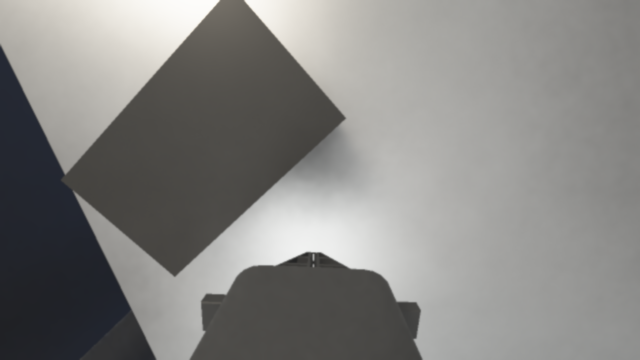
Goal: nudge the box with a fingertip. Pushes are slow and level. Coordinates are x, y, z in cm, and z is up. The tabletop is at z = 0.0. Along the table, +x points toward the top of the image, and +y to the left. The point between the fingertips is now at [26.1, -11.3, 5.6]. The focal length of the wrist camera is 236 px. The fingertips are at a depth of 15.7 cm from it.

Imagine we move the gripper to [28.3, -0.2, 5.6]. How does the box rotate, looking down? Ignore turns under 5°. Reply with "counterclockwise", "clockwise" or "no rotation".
clockwise

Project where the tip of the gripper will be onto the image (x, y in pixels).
[141, 223]

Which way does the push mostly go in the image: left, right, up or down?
left

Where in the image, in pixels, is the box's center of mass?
[221, 146]

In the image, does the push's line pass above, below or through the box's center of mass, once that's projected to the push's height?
Below it
